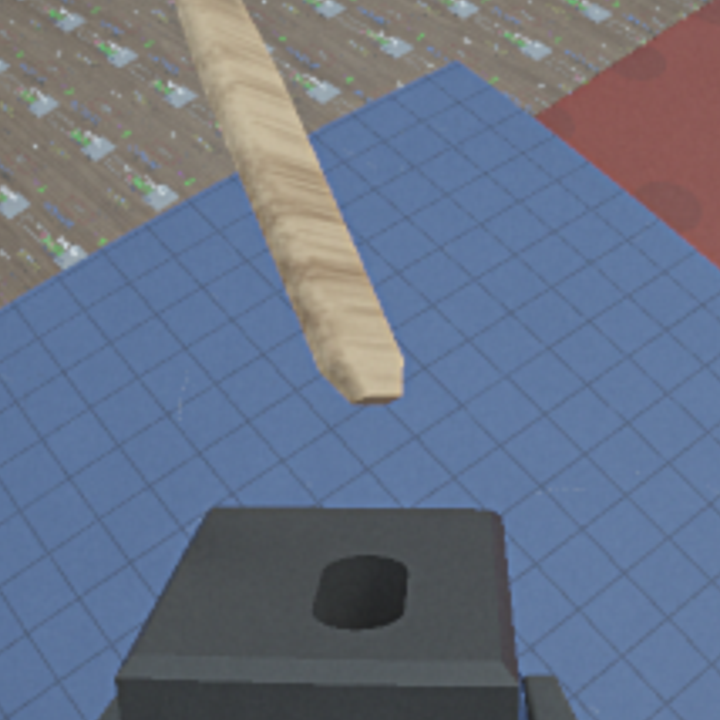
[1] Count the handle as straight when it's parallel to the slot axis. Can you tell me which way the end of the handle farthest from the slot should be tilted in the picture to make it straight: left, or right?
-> Right
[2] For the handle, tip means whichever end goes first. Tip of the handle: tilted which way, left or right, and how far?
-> 21° to the right
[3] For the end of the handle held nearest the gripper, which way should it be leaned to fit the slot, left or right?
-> right
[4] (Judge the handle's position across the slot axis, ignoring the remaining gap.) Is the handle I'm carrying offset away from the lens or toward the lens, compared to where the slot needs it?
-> It's offset toward the lens.
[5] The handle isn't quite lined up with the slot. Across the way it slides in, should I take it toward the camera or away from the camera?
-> away
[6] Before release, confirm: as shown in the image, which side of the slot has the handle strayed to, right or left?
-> Right
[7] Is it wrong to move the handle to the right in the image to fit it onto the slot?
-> Yes
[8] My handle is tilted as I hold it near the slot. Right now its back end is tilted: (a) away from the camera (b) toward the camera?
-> a
